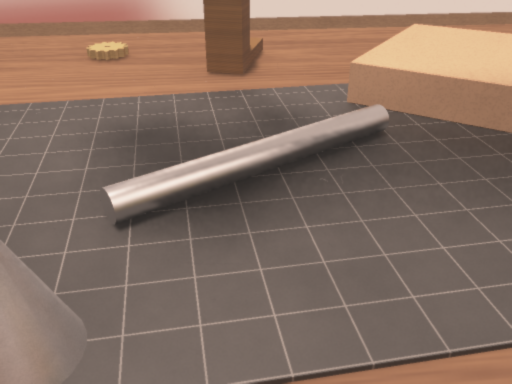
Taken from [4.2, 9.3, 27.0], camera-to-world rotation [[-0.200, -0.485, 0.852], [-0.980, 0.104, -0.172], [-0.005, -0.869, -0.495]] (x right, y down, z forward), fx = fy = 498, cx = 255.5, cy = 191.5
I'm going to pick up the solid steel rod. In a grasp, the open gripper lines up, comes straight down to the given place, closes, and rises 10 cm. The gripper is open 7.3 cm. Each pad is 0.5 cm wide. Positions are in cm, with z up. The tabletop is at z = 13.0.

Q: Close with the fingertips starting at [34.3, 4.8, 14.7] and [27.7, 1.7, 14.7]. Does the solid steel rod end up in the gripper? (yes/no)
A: no
